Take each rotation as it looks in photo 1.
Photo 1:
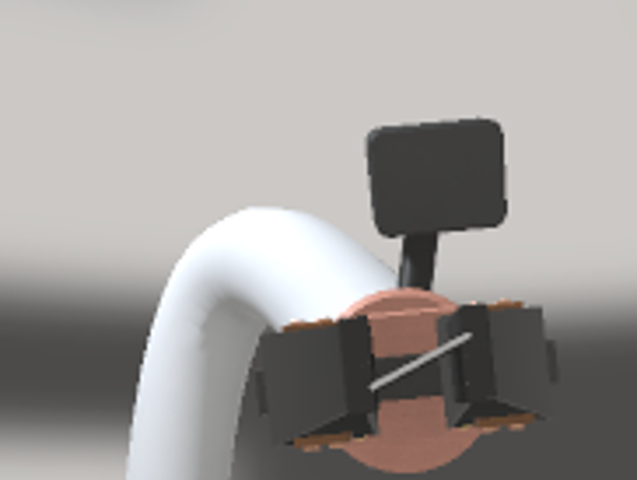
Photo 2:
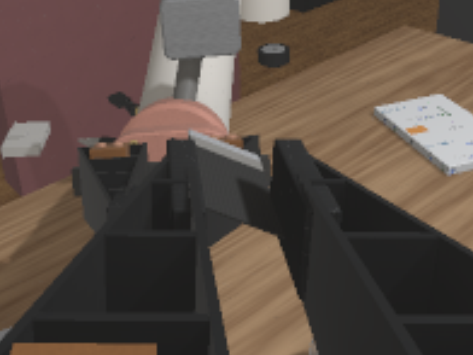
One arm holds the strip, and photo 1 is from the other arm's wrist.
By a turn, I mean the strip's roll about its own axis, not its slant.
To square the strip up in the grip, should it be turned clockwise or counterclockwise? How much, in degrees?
clockwise, 22°
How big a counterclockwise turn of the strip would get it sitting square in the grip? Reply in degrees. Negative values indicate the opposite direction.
-22
